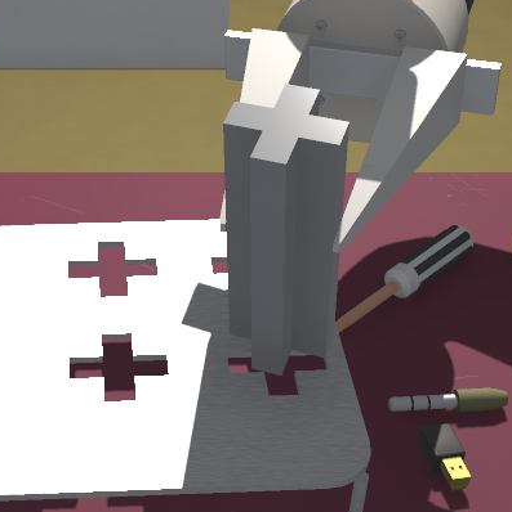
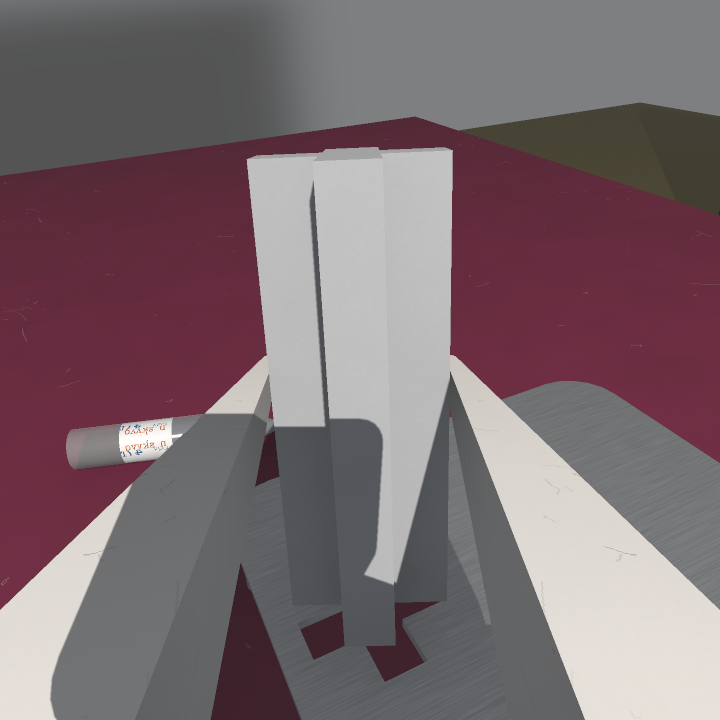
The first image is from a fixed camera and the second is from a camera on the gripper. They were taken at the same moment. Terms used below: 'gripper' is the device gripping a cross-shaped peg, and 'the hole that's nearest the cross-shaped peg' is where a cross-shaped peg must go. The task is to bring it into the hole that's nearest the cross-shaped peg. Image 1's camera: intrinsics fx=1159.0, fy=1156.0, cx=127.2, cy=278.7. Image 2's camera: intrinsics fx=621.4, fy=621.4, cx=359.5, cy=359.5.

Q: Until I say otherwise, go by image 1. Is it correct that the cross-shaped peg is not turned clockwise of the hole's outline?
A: No
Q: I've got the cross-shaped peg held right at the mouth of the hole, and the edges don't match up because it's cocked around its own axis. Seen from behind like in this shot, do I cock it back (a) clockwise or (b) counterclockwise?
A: b
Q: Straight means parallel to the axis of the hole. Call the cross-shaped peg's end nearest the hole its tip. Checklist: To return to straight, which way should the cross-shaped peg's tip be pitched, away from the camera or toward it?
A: The tip should be pitched 9° toward the camera.
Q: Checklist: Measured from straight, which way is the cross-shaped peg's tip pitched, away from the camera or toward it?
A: The tip is pitched 9° away from the camera.
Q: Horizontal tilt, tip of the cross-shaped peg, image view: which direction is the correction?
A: Left
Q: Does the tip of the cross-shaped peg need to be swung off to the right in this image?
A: No.
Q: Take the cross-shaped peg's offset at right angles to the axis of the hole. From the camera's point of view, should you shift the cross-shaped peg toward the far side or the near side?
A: The near side
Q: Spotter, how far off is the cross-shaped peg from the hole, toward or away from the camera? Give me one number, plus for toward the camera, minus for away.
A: -1.8 mm
